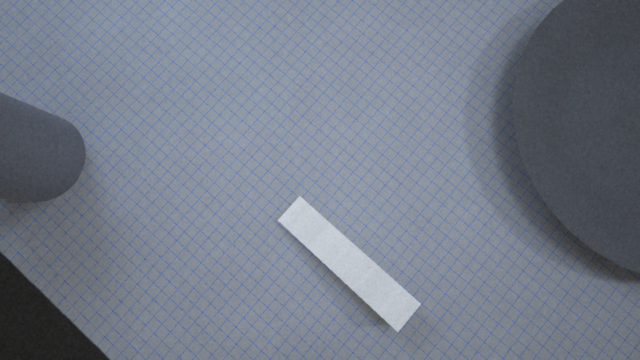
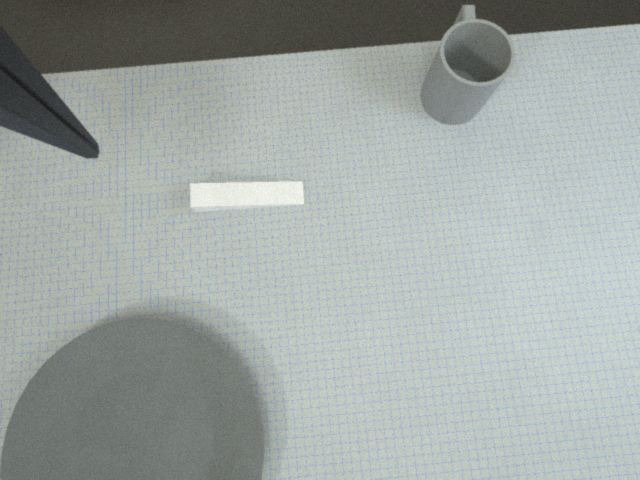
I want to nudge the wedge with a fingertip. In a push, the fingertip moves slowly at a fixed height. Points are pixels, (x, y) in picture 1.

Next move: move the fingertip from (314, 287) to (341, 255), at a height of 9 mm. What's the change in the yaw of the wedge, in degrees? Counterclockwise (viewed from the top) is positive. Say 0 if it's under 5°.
-19
